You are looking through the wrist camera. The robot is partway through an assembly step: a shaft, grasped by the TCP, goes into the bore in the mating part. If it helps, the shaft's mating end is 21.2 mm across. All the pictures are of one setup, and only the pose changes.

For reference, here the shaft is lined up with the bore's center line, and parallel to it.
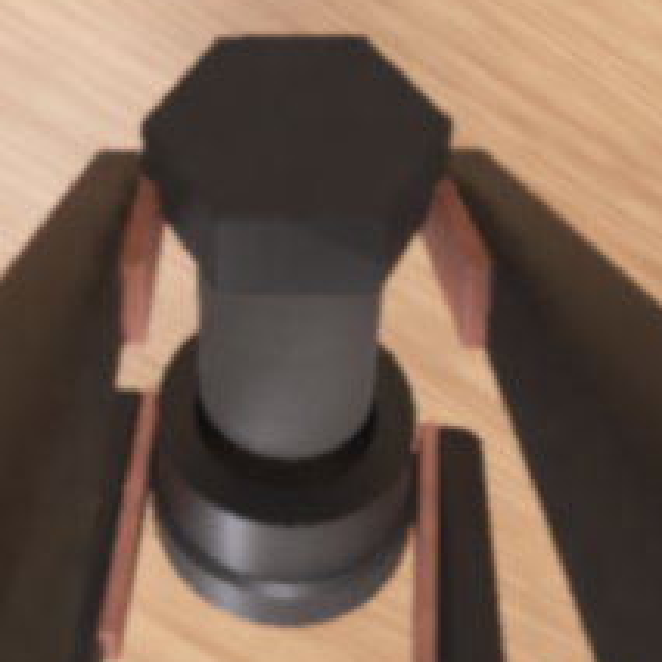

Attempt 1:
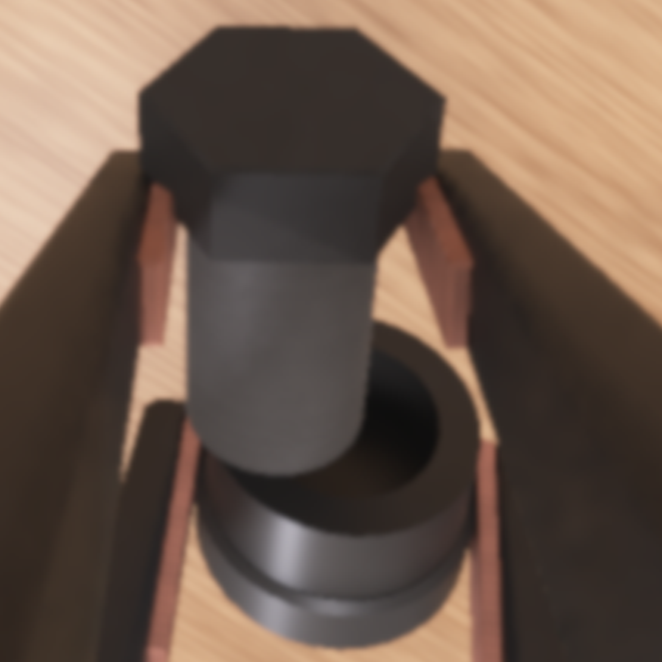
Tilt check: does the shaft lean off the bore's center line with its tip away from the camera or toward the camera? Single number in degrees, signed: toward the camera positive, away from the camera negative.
6
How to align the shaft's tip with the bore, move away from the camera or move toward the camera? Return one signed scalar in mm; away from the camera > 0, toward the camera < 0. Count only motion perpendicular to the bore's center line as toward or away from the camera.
2

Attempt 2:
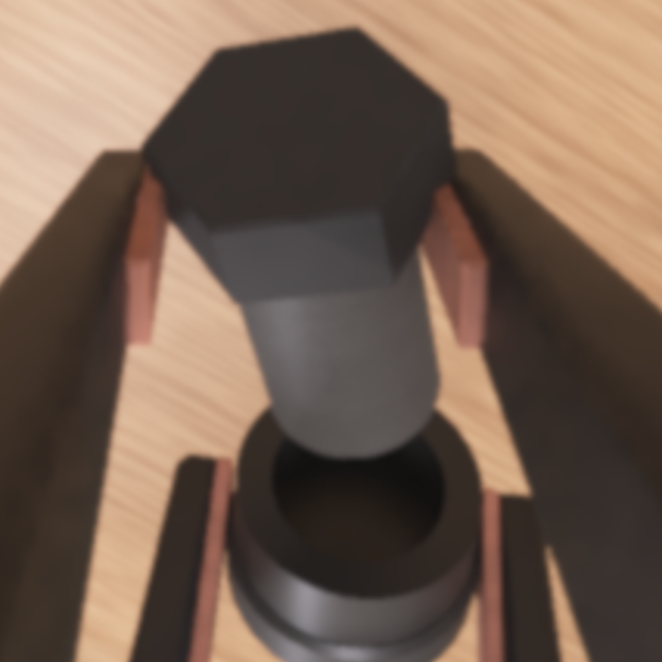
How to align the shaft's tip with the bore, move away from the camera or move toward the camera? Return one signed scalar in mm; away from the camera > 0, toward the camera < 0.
0

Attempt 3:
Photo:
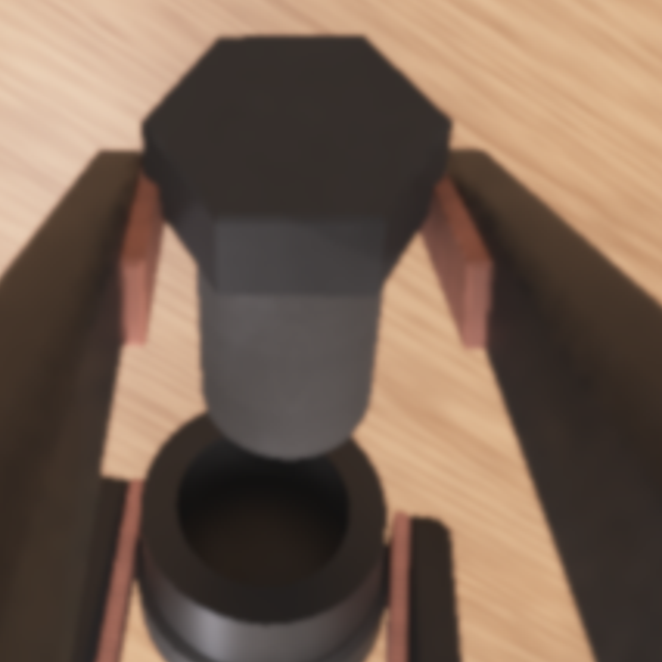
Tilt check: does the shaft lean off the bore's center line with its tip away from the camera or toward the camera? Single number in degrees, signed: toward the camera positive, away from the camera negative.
0
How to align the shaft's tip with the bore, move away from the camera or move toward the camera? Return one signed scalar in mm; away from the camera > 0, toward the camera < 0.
-4

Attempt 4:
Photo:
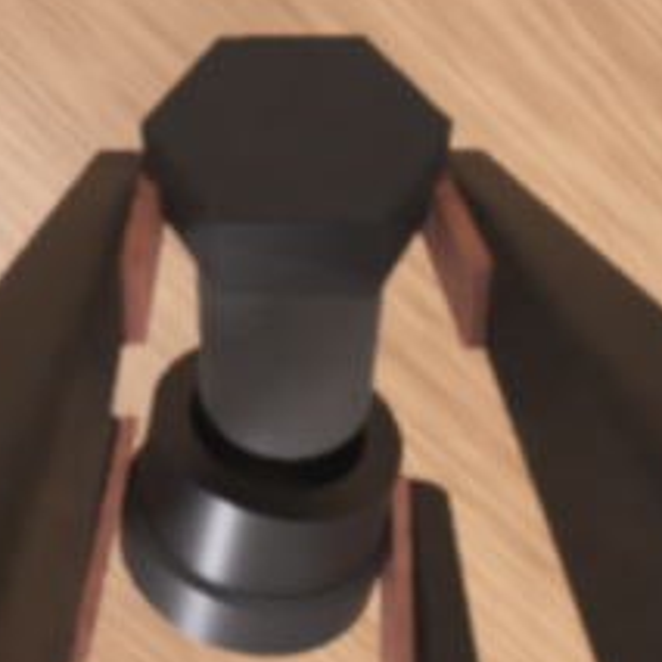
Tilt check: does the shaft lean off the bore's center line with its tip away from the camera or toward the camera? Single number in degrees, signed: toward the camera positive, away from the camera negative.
-15
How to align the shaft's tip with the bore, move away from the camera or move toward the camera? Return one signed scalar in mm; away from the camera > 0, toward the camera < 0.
3

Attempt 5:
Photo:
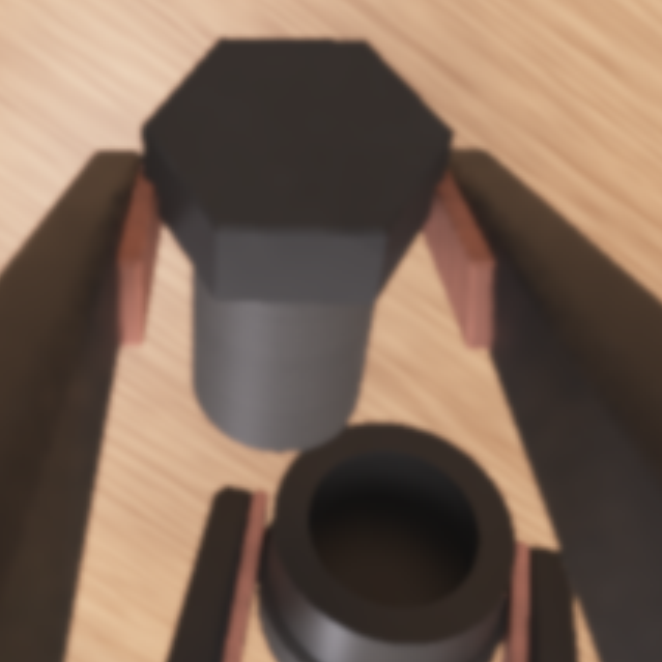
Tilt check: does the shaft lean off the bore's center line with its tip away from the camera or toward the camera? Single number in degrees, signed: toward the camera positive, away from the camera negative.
-2
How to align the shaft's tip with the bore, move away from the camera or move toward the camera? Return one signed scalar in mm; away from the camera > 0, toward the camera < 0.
-1

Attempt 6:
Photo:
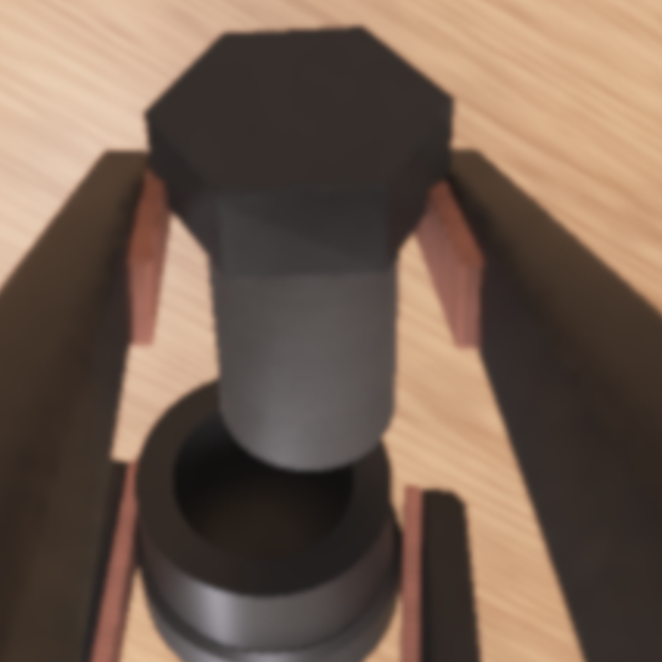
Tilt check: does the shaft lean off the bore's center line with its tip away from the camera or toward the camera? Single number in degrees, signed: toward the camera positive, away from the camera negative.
4
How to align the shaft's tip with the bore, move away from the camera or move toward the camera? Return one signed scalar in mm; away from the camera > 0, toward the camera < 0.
-2

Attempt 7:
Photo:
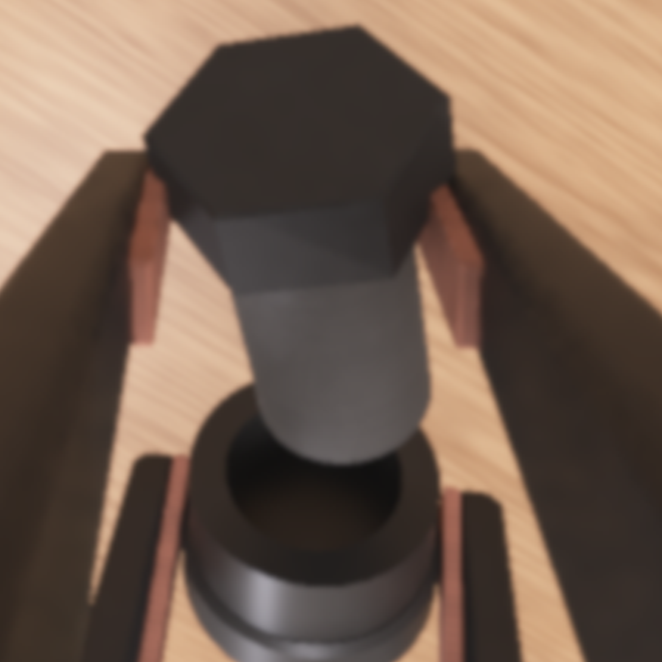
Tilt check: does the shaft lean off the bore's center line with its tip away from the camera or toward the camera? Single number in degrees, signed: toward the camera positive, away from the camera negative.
-2
